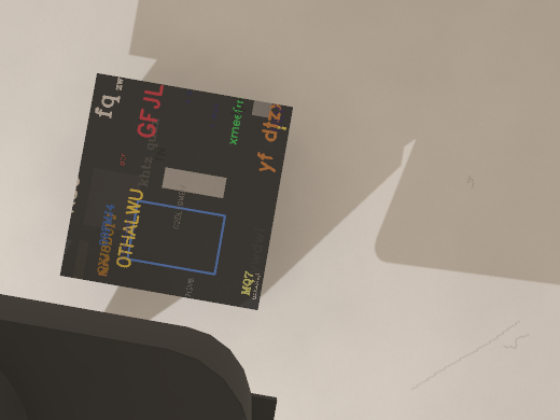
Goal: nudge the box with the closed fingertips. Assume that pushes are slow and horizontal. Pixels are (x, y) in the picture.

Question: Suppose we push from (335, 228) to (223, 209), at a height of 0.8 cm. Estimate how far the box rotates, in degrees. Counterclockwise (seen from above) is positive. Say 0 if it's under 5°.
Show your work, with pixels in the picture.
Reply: In the picture, it goes mostly left.
The center of mass is at (183, 197). Projected to the push's height, it's at (187, 201).
The push's line passes through the center of mass.
Pushing left, through the center of mass, slides it with almost no turn.
Answer: 0
